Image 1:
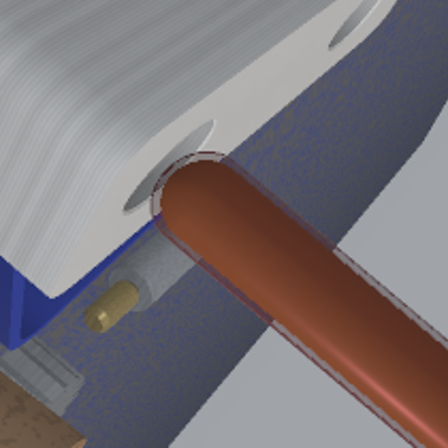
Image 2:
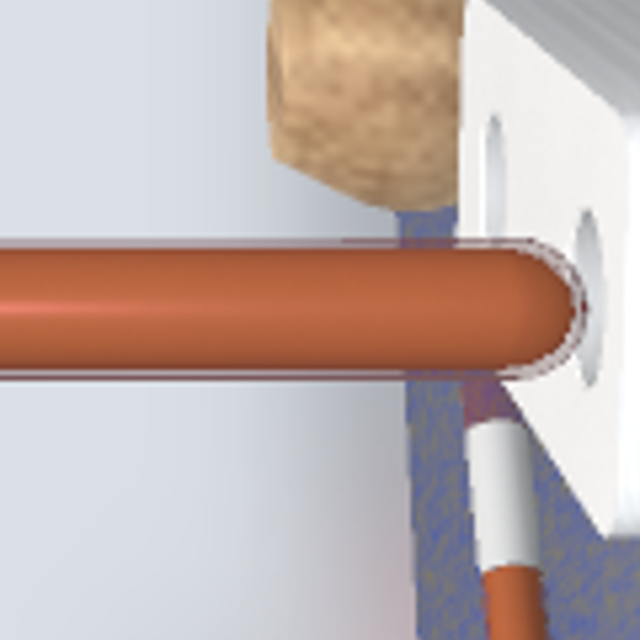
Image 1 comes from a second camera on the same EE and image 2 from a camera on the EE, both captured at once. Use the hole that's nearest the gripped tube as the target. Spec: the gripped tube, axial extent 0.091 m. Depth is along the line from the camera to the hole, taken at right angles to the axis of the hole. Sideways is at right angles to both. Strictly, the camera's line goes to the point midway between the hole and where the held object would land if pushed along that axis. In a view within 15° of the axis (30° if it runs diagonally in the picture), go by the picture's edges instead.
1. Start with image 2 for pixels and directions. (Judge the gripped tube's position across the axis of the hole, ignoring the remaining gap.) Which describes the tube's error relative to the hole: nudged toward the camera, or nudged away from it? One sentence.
It's nudged toward the camera.
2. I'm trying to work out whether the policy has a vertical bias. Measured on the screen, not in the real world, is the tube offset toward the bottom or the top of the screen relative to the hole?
Bottom
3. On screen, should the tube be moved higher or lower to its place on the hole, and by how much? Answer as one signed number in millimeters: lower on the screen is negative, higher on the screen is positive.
+0.7 mm
